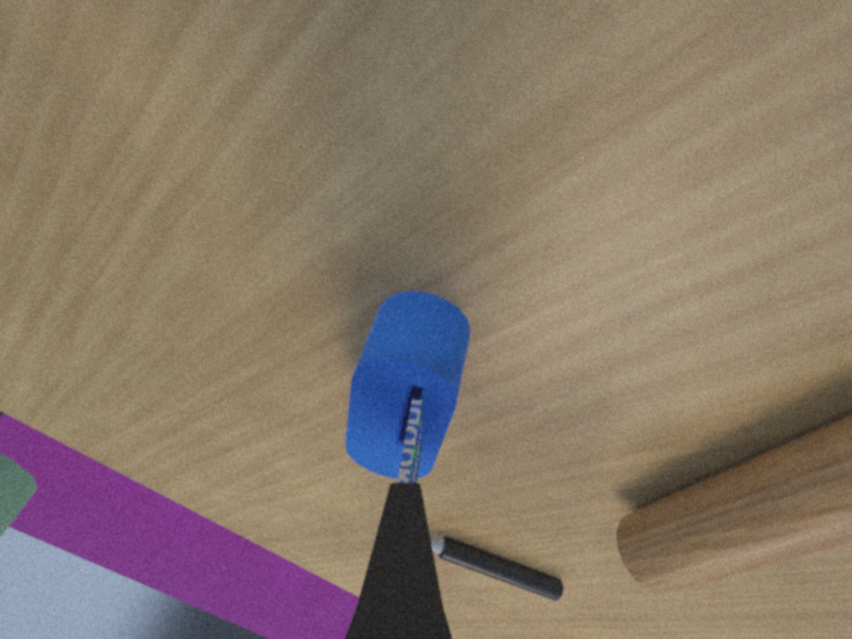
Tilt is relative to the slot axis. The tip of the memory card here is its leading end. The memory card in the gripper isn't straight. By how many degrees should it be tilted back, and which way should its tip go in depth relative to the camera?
4°, tip away from the camera

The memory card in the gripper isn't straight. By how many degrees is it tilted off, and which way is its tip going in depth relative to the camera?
4°, tip toward the camera

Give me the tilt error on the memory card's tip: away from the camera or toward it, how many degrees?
Toward the camera, 4°

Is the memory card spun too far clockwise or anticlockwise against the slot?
anticlockwise

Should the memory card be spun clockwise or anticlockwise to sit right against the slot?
clockwise

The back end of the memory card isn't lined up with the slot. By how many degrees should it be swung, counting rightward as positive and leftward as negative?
-5°

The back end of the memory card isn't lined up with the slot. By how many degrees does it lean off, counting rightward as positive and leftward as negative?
+5°

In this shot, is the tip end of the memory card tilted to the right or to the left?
It's tilted to the left.

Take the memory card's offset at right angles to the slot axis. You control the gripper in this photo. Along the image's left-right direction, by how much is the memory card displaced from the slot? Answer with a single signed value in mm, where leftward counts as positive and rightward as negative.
-2.3 mm

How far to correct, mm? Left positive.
2.3 mm

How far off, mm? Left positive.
-2.3 mm
